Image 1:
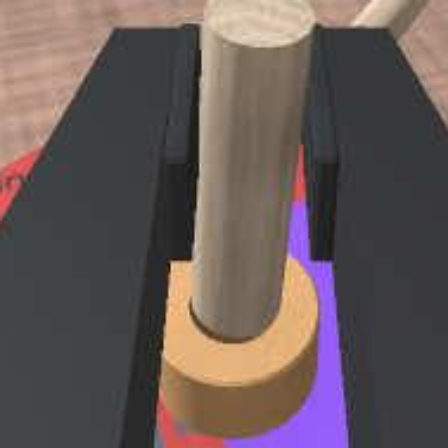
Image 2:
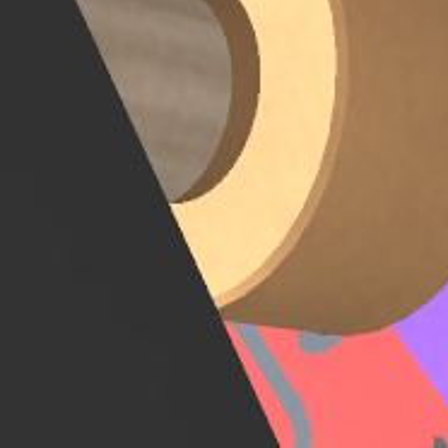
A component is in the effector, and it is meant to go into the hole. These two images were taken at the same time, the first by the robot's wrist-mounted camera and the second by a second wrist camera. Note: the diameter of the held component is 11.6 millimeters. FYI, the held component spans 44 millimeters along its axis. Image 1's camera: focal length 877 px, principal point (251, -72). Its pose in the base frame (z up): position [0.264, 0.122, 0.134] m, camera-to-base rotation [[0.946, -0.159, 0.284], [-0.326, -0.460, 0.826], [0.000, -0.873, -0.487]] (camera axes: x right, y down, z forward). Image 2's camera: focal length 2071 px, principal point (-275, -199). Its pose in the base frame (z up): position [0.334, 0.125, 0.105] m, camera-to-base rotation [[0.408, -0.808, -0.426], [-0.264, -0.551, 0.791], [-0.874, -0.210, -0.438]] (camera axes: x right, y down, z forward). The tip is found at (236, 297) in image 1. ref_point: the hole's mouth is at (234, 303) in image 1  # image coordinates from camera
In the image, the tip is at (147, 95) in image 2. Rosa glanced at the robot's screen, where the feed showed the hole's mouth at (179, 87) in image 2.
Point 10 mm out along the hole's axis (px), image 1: (233, 250)
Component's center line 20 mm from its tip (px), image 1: (245, 183)
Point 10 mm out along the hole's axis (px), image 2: (20, 57)
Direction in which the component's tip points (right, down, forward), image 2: [0.84, 0.25, 0.48]
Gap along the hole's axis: 2.7 mm
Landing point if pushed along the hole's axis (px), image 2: (189, 103)
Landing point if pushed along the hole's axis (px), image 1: (236, 311)
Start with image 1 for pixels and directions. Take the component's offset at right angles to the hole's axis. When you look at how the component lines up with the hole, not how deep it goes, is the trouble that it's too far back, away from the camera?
No
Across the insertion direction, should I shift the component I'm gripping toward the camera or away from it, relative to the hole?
I should shift it away from the camera.
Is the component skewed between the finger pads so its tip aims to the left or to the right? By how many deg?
4° left
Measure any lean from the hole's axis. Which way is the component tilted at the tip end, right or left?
Left
